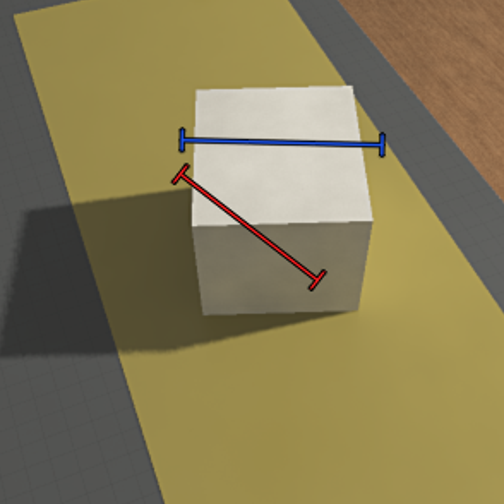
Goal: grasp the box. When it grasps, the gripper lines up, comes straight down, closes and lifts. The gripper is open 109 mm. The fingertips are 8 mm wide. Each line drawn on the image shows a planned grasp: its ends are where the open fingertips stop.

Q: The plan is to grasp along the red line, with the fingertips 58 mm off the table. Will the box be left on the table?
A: Yes.
